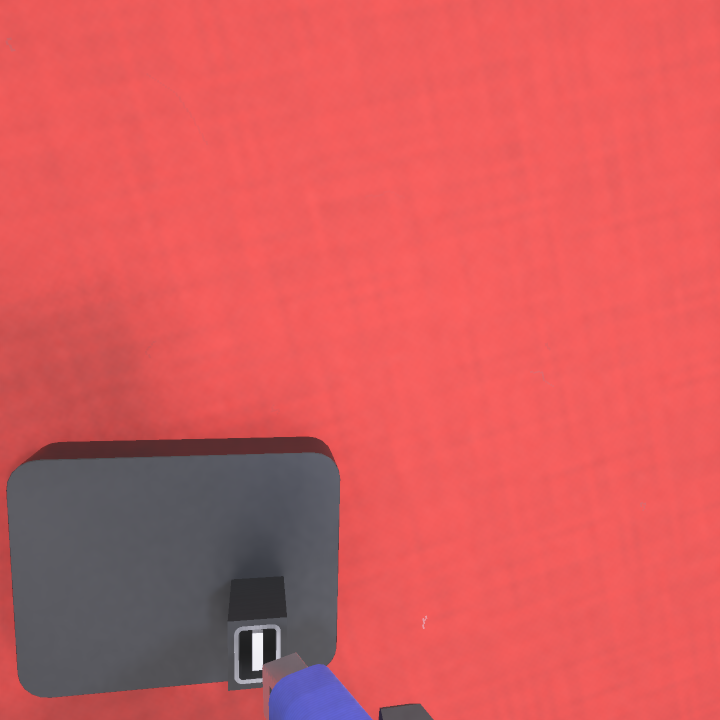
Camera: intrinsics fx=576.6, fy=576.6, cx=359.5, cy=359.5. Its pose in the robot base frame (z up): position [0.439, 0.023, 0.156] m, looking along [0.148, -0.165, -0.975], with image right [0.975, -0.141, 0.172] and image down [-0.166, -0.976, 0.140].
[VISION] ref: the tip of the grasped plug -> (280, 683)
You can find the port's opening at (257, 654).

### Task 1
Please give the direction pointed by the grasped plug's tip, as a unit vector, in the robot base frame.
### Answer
[-0.37, 0.03, -0.93]
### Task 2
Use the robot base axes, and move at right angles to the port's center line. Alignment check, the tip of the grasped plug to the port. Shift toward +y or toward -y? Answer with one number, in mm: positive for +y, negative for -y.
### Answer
-1
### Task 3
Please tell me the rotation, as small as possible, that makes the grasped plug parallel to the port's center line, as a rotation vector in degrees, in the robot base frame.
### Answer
[-2, -21, 0]
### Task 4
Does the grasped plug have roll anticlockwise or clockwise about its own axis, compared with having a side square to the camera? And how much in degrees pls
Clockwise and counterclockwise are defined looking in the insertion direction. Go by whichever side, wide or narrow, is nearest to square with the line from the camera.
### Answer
Clockwise, 28°
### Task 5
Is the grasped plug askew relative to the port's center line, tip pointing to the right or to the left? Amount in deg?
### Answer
Left, 22°
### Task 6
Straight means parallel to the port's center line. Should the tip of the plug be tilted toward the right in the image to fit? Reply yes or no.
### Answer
yes
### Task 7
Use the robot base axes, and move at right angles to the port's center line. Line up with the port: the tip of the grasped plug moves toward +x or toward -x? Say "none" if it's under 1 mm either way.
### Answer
-x
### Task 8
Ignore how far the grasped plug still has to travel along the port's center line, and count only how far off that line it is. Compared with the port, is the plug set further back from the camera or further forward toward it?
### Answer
Further forward
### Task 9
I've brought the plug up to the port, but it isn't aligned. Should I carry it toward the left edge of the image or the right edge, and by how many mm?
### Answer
The left edge, 5 mm
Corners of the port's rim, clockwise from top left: (238, 630), (276, 627), (276, 676), (238, 680)
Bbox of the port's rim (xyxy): [238, 627, 276, 680]
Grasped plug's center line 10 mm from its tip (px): (301, 713)
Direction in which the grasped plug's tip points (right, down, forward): [-0.52, -0.10, 0.85]
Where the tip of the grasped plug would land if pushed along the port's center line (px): (278, 643)
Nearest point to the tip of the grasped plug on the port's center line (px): (257, 695)
